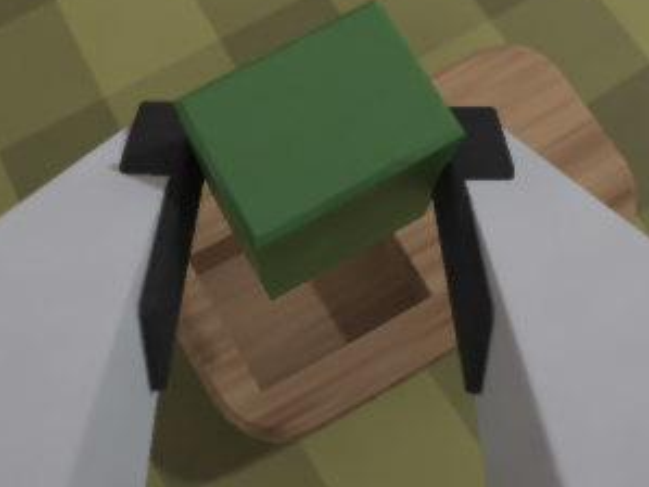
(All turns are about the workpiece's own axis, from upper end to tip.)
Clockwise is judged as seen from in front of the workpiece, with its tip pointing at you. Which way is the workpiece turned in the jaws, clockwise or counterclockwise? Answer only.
Clockwise

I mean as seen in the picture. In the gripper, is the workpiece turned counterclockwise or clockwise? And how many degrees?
Counterclockwise, 30 degrees
